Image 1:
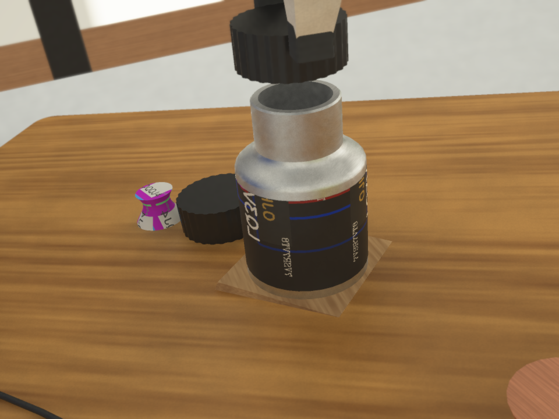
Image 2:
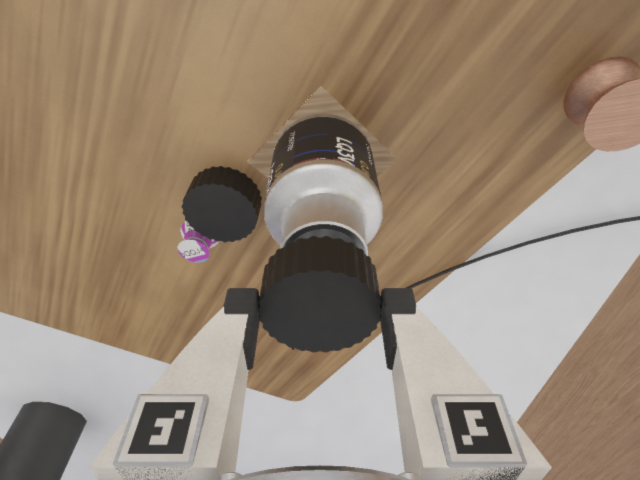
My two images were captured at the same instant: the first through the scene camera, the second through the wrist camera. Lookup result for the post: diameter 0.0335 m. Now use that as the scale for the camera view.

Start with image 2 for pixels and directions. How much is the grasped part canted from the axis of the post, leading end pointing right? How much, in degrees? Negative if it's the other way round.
0
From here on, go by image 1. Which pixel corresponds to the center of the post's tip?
(295, 94)
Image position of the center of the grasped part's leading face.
(291, 63)
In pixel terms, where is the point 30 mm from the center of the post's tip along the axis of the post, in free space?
(289, 12)
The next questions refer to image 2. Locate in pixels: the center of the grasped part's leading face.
(319, 280)
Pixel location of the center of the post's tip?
(323, 257)
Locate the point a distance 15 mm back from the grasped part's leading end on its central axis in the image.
(319, 312)
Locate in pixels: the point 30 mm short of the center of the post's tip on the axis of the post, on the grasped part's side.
(324, 319)
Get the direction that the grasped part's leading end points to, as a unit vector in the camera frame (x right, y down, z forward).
[0.00, -0.64, 0.77]
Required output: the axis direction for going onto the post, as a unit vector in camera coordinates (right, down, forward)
[0.00, -0.64, 0.77]
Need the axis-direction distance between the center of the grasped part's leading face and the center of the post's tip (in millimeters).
12 mm
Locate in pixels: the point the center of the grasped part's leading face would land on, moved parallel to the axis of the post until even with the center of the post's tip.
(319, 258)
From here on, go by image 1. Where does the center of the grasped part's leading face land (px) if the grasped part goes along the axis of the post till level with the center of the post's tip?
(293, 93)
